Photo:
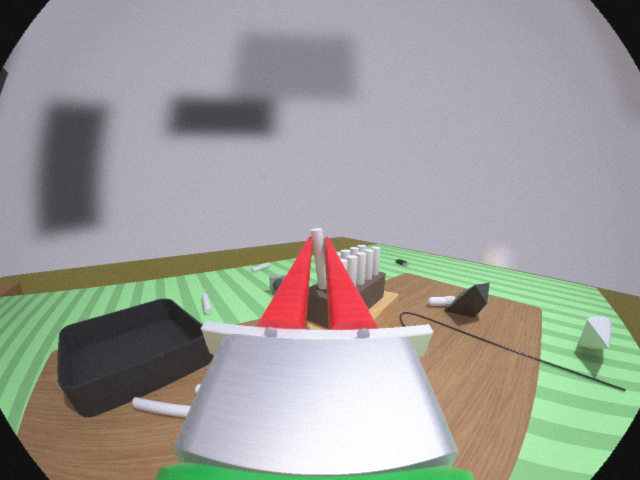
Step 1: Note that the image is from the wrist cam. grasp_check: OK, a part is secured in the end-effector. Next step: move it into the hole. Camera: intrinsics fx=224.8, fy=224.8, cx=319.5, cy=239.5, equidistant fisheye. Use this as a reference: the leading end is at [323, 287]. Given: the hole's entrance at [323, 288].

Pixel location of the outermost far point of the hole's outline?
[323, 286]
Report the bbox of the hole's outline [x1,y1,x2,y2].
[318, 286, 329, 291]
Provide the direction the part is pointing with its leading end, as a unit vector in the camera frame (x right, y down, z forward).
[0.12, 0.97, 0.21]
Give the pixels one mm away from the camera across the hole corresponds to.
0.4
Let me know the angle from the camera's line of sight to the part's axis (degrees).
66
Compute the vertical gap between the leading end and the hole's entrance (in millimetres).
1
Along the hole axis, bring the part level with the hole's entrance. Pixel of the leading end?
[323, 288]
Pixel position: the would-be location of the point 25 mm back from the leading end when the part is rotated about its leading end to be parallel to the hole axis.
[324, 261]
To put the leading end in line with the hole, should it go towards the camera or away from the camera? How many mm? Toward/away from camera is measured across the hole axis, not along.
Unclear from this view: somewhere between 10 mm towards and 1 mm away. A closer look or another angle would help.
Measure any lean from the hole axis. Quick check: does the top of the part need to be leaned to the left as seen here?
No.
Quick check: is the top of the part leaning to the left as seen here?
Yes.
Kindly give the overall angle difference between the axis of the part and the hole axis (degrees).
8
